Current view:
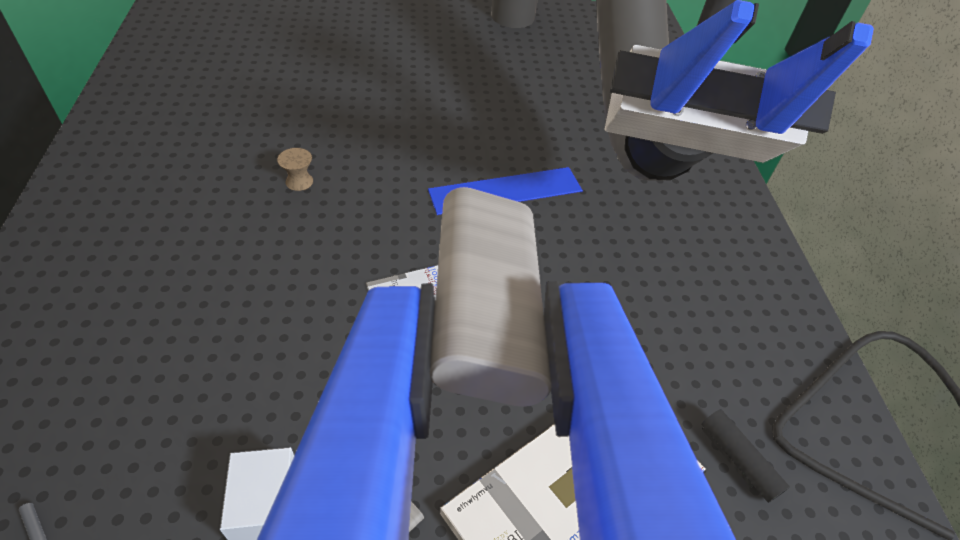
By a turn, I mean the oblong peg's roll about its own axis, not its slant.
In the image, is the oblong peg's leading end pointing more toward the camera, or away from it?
away
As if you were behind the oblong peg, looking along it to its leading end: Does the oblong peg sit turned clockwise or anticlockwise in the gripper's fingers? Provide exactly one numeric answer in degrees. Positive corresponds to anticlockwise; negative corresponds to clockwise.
-20.2
